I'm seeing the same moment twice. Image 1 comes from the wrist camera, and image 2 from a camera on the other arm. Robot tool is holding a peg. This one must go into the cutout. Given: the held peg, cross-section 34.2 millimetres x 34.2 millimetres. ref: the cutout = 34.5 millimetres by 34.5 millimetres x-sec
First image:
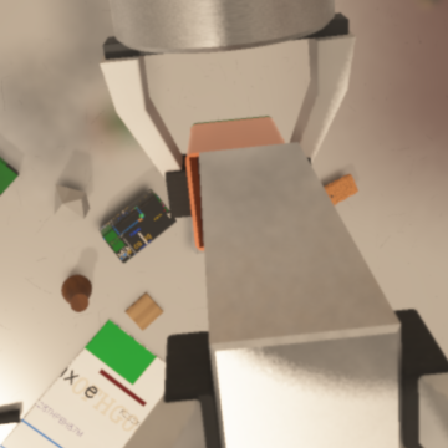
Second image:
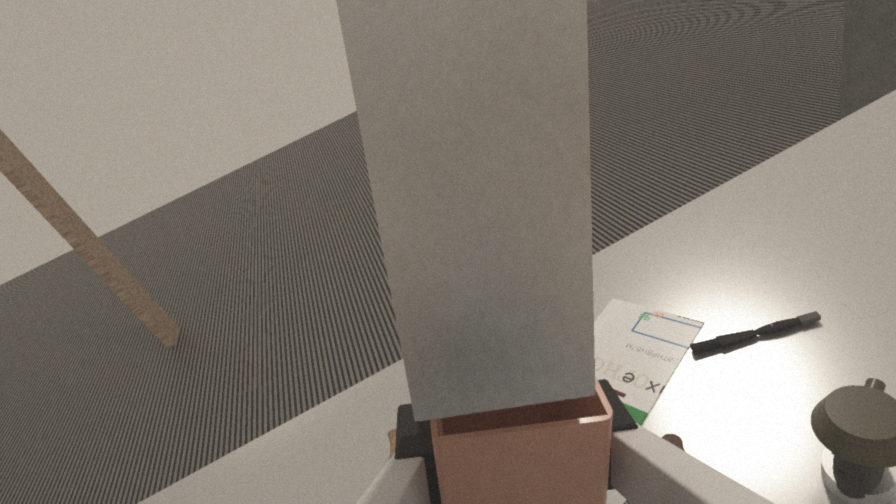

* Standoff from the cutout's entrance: 6.1 mm
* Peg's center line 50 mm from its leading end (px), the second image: [467, 130]
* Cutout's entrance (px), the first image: [241, 198]
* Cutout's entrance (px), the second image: [507, 369]

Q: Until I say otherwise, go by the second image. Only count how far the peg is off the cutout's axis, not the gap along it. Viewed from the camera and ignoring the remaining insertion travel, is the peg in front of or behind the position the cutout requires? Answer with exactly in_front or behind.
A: in_front

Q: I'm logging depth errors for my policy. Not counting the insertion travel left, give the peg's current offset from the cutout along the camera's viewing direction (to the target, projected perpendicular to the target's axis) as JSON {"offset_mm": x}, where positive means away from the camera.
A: {"offset_mm": -4.2}

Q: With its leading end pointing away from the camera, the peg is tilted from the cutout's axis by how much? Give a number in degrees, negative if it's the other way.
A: -4.9

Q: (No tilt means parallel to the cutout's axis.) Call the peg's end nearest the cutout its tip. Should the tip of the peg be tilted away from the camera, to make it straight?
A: Yes
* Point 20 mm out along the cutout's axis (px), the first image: [244, 216]
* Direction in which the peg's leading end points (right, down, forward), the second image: [0.13, 0.92, 0.37]
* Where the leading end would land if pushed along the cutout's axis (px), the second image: [493, 382]
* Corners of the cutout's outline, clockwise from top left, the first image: [189, 157], [285, 147], [292, 238], [199, 247]
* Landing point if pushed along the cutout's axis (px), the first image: [251, 187]
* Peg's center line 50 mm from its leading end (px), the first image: [269, 259]
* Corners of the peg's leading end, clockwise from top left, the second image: [418, 333], [547, 315], [588, 396], [420, 421]

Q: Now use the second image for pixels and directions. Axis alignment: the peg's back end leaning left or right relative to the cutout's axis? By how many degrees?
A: Left, 2.1 degrees
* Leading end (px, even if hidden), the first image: [252, 192]

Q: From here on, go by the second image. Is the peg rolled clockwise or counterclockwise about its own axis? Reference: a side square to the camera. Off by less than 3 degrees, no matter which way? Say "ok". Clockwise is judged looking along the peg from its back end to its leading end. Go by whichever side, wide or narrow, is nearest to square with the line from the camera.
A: Counterclockwise
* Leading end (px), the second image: [492, 360]

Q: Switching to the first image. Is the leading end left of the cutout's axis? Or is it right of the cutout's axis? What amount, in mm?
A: Right, 4.1 mm

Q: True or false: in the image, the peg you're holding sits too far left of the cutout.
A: False
